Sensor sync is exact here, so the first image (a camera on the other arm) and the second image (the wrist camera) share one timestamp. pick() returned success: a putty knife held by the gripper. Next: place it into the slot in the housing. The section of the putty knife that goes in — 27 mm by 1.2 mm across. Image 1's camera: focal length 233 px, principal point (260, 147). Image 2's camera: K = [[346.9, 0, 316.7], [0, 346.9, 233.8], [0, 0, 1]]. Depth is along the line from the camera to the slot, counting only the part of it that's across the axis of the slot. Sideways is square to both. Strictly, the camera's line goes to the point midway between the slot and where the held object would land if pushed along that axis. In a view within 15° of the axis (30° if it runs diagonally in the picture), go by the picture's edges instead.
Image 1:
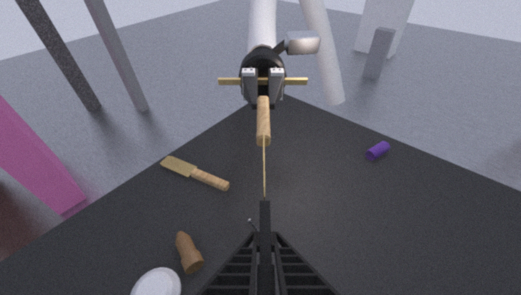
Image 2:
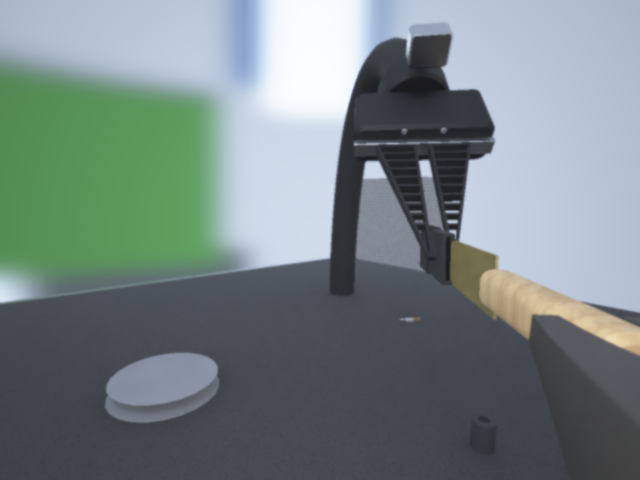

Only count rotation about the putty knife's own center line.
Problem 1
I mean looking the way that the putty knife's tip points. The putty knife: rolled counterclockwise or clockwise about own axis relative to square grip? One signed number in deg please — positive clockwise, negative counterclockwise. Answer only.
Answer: 0

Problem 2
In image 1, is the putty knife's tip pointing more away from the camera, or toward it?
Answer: Toward

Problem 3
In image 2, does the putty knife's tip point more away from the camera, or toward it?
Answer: Away
